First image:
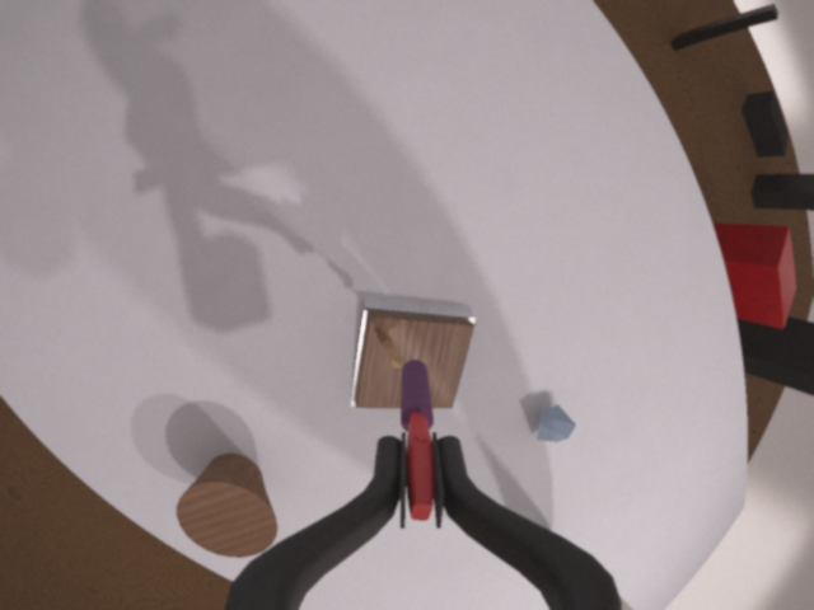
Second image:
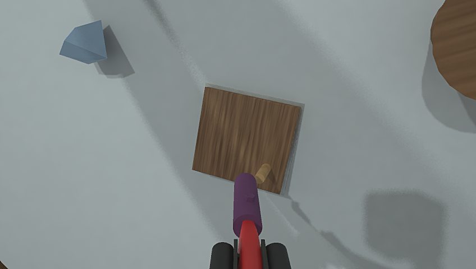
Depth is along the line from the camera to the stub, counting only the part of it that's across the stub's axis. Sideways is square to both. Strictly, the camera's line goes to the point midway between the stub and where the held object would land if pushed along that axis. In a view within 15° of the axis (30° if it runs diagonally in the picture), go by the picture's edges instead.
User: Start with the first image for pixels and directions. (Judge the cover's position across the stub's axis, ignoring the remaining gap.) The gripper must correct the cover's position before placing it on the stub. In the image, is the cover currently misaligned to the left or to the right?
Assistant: To the right
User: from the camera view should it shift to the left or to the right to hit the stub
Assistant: to the left
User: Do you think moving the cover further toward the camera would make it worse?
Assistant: No
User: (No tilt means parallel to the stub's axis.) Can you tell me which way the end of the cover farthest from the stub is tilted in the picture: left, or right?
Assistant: Left
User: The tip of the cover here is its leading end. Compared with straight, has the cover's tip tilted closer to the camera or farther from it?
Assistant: Farther from the camera.
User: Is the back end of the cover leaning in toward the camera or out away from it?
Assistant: toward
